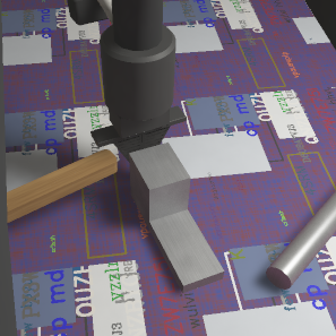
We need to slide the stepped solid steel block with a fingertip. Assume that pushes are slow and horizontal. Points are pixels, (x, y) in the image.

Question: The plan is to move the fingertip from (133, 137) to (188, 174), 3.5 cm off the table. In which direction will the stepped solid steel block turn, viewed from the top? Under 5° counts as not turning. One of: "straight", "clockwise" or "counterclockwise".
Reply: clockwise
